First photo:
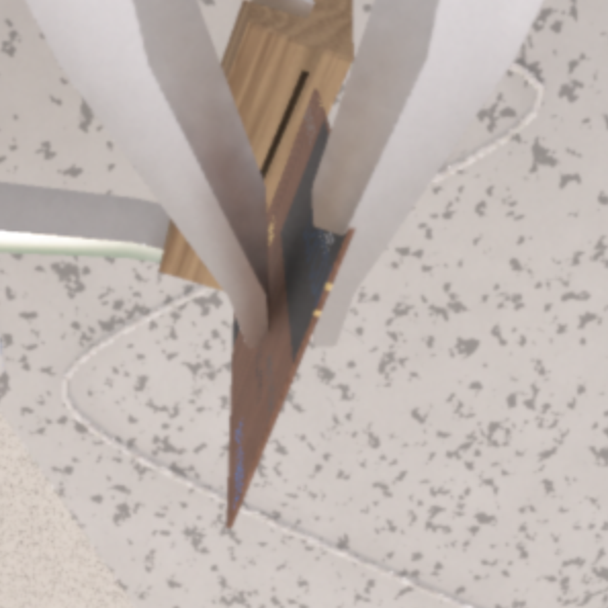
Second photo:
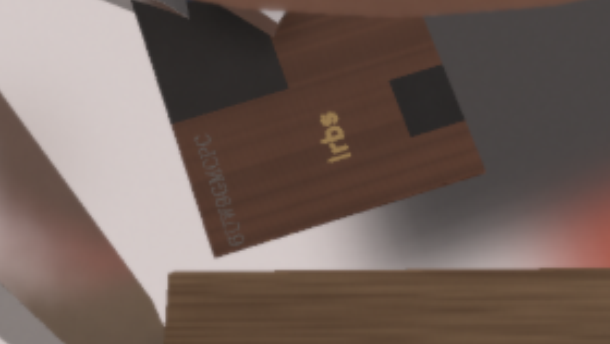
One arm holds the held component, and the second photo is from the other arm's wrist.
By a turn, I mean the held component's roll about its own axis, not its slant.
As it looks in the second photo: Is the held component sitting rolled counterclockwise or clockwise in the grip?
Counterclockwise

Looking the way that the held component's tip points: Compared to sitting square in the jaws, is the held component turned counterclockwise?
No

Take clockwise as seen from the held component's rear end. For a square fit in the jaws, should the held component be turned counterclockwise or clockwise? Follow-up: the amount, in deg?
Counterclockwise, 21°

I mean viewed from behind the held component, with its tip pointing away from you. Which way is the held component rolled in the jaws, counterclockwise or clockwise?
Clockwise
